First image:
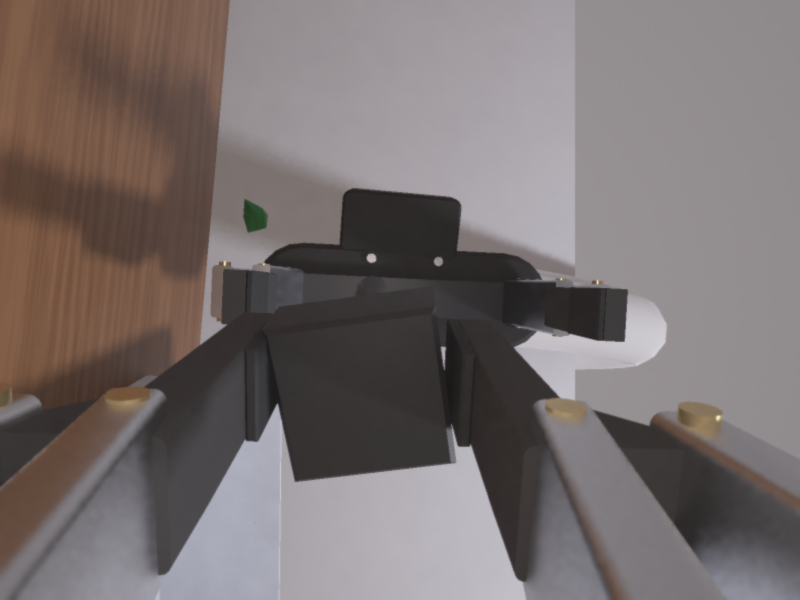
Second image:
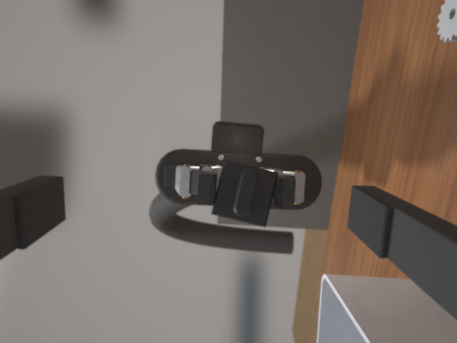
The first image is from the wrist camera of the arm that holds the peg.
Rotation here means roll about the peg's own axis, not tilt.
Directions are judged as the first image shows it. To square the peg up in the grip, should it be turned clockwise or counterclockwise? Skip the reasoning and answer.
Clockwise
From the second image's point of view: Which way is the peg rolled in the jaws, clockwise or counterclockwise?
Clockwise
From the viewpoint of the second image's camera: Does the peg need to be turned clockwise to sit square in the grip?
No
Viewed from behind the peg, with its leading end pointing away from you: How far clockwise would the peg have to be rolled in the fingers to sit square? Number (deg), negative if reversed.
10
